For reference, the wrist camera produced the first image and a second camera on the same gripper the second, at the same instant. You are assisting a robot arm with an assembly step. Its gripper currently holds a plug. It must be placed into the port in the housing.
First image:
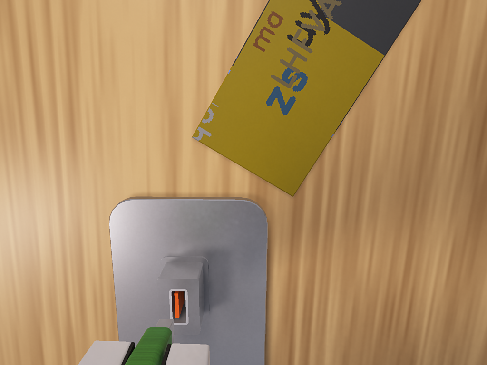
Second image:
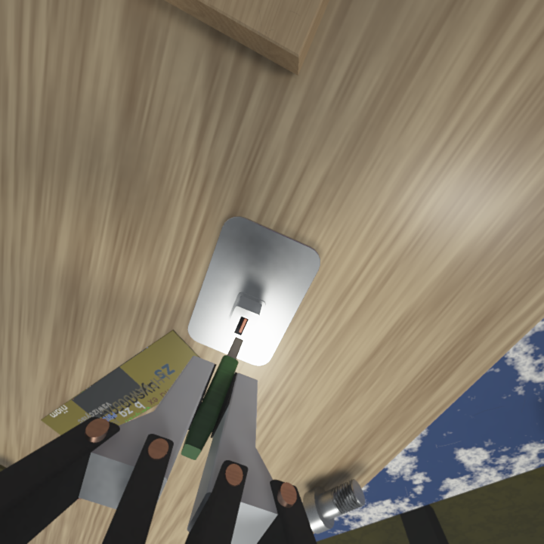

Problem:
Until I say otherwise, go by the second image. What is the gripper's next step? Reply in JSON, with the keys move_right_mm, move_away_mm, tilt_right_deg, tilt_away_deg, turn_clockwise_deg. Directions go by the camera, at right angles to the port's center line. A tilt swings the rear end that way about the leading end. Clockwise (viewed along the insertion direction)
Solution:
{"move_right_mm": -1.0, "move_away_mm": 0.4, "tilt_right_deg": 3, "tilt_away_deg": -14, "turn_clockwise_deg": -1}
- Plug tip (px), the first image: (166, 338)
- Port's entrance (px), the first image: (178, 307)
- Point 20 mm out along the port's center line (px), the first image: (167, 344)
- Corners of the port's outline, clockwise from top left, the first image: (171, 291), (185, 291), (186, 322), (172, 322)
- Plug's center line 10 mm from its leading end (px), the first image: (160, 352)
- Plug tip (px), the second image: (236, 344)
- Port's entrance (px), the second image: (241, 326)
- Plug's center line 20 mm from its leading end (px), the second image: (220, 382)
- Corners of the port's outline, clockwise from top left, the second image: (241, 315), (249, 319), (241, 336), (233, 332)
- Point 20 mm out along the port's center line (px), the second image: (232, 349)
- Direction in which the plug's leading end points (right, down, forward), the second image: [0.21, -0.52, 0.83]
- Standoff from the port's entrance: 16.6 mm
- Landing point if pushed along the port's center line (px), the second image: (243, 326)
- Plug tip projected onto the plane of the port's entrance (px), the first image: (176, 308)
